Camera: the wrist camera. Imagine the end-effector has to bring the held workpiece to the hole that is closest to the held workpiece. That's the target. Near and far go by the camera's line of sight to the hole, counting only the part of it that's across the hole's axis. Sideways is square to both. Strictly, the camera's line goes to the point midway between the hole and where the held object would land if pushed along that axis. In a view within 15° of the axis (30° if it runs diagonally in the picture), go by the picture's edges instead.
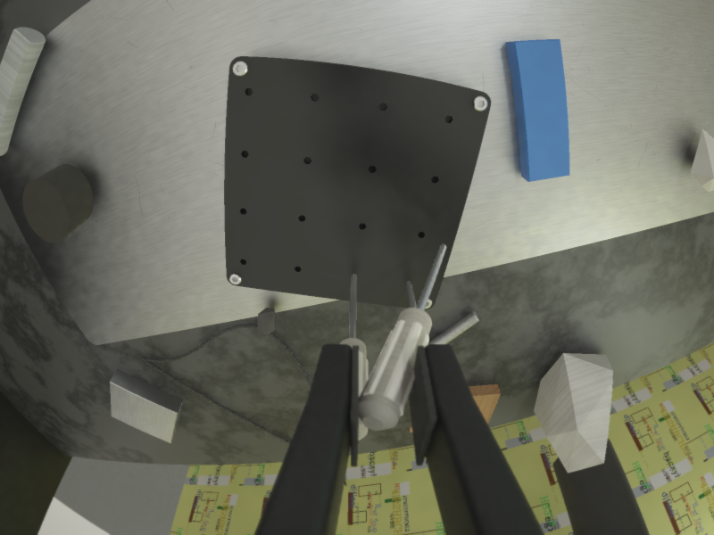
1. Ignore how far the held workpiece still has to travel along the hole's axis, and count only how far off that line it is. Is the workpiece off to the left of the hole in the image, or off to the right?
It's off to the right.
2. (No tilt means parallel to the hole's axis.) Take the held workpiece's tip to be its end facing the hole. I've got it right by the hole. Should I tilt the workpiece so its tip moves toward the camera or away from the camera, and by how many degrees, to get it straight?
Tip toward the camera, 9°
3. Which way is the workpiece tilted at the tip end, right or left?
Right
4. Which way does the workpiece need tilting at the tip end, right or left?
Left
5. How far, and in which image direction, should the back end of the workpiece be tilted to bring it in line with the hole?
18° to the right
